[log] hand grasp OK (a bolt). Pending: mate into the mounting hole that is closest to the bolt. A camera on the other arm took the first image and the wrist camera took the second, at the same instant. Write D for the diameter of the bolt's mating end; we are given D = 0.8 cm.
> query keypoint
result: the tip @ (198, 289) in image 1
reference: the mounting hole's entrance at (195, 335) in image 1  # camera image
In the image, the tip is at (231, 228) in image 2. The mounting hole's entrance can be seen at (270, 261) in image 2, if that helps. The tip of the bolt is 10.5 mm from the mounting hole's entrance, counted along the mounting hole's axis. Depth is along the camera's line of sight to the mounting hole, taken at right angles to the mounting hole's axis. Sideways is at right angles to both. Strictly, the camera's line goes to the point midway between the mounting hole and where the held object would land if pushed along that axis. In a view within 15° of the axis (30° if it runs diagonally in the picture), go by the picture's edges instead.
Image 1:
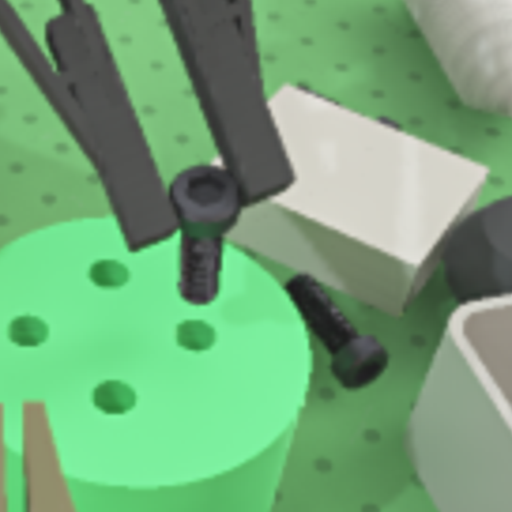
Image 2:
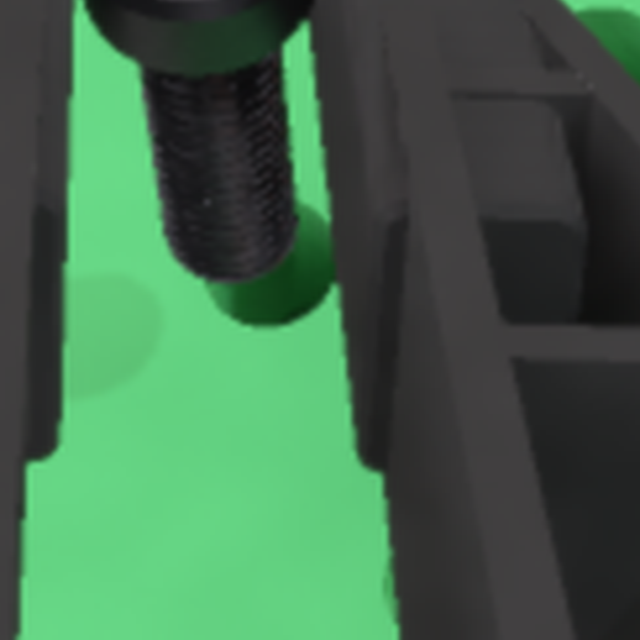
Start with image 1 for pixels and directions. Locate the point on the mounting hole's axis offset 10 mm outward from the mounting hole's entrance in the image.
(201, 299)

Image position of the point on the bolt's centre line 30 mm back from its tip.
(205, 191)

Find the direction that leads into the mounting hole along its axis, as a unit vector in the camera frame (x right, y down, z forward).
[-0.03, 0.62, 0.78]

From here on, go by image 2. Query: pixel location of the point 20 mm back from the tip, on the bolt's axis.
(206, 28)

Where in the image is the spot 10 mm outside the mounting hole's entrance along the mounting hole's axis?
(233, 198)

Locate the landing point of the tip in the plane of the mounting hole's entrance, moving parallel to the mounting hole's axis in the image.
(270, 294)

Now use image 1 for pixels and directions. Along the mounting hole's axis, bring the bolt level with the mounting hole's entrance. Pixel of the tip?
(191, 327)

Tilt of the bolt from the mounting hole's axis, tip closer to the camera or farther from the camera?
Farther

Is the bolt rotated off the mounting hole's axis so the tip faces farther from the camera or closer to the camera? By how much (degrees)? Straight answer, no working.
Farther, 12 deg

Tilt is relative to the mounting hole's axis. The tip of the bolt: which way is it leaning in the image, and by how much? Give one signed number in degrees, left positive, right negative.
-3°

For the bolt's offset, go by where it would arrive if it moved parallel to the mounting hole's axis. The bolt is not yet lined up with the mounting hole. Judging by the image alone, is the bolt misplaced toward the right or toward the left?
Toward the left

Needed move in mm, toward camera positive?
1.8 mm

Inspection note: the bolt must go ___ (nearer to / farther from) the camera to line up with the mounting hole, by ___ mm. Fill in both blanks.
Nearer to, 1.8 mm
